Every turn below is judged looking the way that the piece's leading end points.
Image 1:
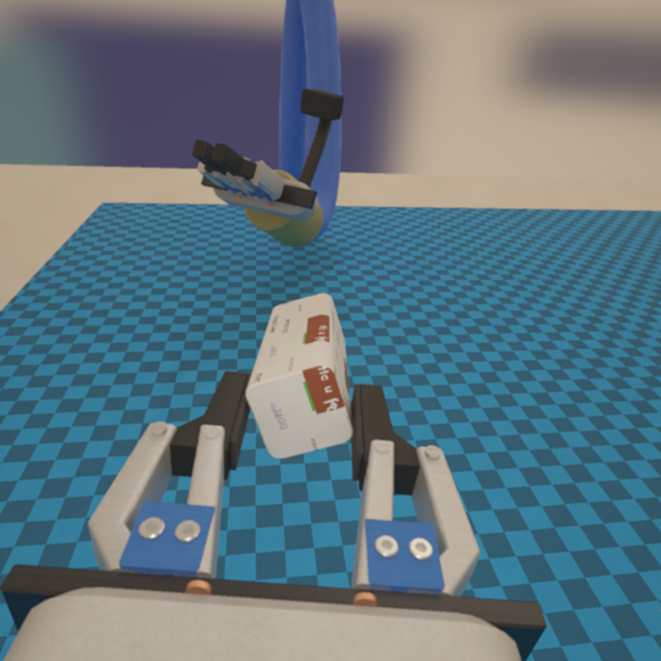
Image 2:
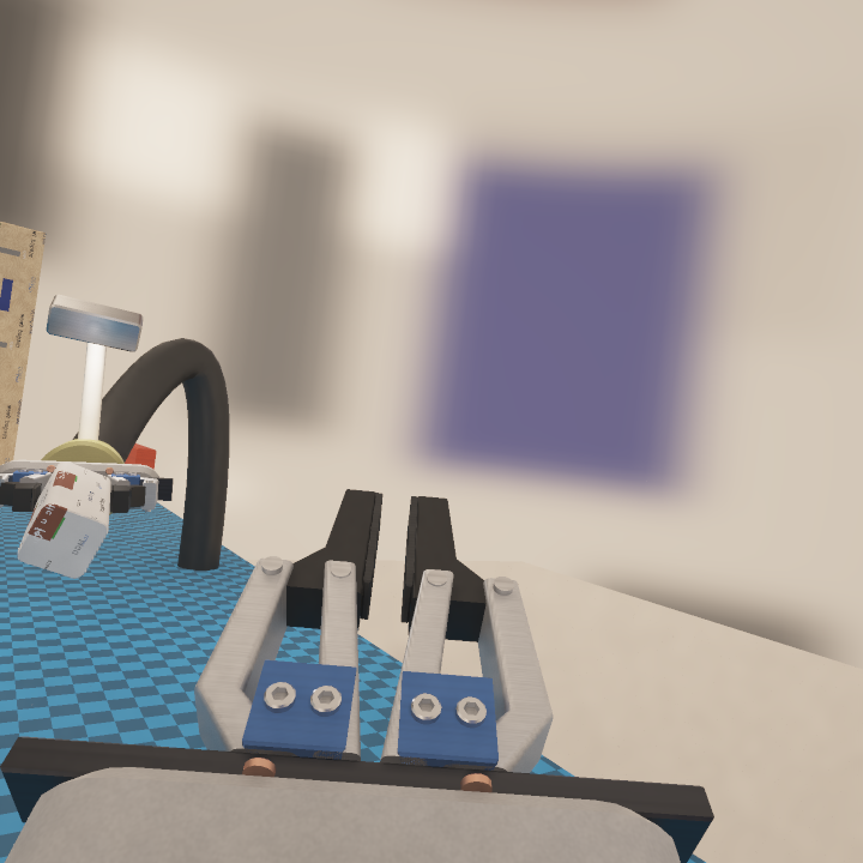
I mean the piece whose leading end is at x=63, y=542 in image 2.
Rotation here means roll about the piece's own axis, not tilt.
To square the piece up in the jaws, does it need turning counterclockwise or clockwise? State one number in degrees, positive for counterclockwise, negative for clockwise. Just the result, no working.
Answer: -23
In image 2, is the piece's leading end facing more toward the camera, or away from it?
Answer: toward
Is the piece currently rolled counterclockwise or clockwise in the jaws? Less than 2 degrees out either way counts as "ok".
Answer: counterclockwise
